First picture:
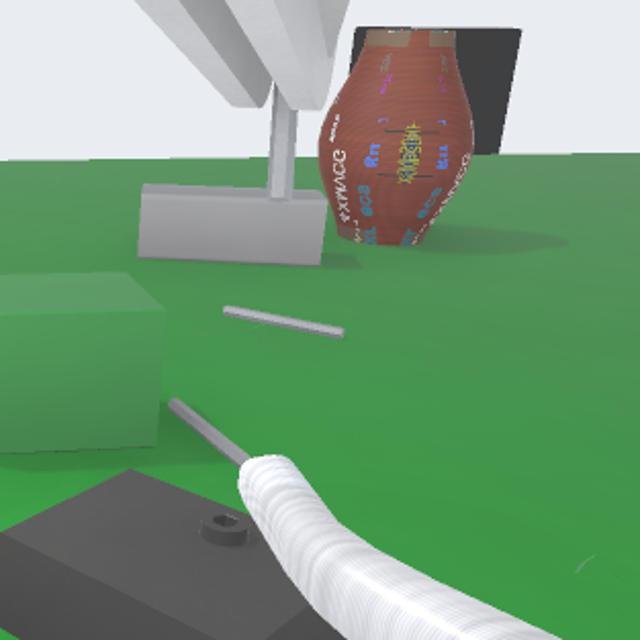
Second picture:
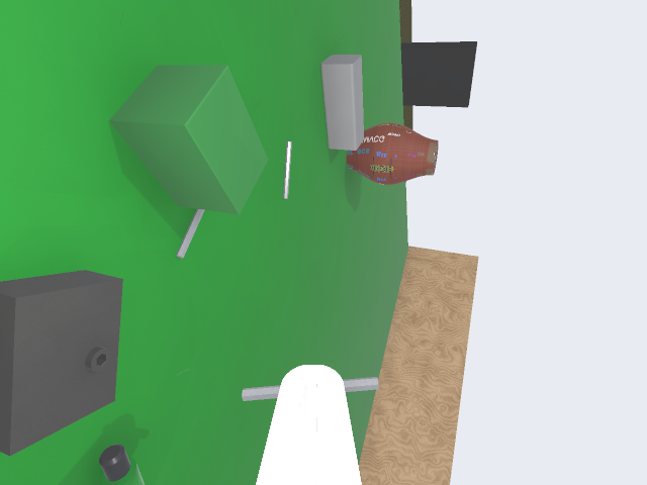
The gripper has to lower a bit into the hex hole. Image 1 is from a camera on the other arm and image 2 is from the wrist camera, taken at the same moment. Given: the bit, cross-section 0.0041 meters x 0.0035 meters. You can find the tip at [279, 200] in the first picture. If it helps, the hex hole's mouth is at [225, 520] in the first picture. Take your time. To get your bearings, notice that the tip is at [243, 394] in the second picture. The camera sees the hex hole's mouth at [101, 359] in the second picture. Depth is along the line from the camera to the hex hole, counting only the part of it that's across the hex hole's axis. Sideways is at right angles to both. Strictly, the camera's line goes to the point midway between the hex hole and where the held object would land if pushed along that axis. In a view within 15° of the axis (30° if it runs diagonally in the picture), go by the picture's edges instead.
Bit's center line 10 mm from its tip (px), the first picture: [283, 138]
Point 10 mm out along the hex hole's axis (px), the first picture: [230, 469]
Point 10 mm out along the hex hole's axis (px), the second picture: [122, 367]
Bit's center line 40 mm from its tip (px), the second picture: [363, 384]
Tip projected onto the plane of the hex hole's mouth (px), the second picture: [116, 353]
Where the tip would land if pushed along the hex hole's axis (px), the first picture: [244, 508]
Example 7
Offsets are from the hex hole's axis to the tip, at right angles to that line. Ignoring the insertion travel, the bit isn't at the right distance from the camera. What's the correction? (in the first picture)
Bring it closer to the camera.
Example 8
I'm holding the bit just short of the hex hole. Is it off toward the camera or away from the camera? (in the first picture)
It's off away from the camera.
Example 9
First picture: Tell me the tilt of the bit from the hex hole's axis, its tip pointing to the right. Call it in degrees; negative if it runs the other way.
2
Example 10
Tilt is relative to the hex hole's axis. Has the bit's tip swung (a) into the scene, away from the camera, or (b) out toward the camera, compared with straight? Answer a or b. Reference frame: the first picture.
b
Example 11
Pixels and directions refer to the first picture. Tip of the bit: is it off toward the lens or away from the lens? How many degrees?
Toward the lens, 23°
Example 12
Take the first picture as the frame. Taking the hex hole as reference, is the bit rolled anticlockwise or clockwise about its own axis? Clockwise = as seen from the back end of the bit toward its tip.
Anticlockwise
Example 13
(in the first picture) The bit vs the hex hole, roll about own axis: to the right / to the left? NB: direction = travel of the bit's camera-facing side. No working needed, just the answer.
Right
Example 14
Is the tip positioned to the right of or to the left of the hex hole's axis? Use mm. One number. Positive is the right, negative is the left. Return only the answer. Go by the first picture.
3
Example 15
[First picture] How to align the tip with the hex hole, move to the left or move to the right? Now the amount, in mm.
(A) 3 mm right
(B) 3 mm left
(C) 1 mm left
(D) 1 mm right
B
